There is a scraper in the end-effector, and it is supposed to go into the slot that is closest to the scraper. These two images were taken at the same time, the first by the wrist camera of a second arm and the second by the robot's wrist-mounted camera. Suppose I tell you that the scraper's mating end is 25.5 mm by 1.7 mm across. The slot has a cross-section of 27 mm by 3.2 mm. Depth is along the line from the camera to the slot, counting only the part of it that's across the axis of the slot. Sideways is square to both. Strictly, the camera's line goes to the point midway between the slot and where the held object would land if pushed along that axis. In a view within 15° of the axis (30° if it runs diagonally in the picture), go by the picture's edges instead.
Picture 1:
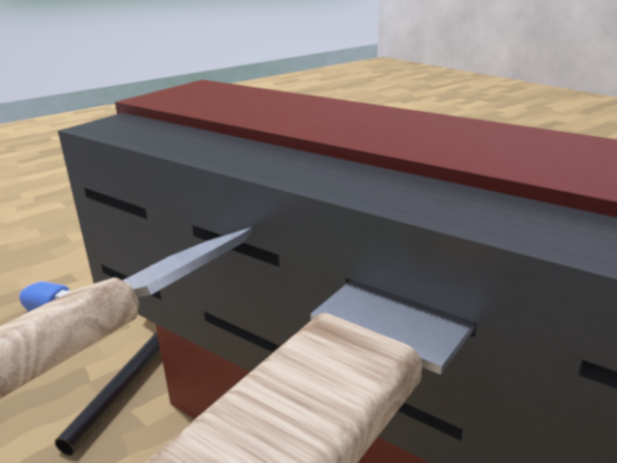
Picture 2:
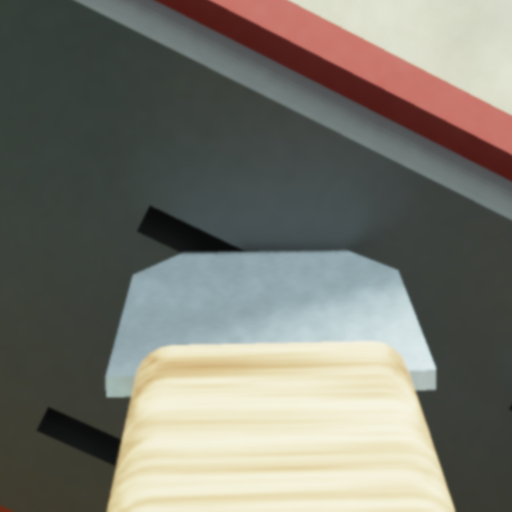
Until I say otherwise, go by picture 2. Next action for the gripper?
Swing the scraper's rear end 2° left, pivoting on its tip. Twist it 27° clockwise, as seen from its rear end. Move the scraper 2 mm to the far side. Then slide it straight in.
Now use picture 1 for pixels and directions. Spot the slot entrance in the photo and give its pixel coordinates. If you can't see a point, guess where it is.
(233, 244)
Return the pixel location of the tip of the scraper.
(229, 236)
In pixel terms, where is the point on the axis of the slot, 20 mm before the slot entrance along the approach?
(166, 284)
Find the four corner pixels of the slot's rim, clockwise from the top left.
(191, 224), (279, 254), (279, 267), (193, 236)
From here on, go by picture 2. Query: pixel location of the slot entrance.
(261, 275)
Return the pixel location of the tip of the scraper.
(264, 255)
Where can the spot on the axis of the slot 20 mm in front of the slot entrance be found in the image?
(256, 353)
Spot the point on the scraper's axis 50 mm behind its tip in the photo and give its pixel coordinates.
(278, 499)
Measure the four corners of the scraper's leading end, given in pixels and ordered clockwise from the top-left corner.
(183, 252), (345, 250), (345, 257), (183, 260)
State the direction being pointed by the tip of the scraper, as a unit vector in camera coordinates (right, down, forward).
[-0.05, -0.25, 0.97]
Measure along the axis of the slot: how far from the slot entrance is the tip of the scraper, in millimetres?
0 mm
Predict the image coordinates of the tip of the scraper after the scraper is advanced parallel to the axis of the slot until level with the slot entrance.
(264, 253)
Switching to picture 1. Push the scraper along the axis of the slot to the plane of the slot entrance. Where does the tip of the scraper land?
(230, 235)
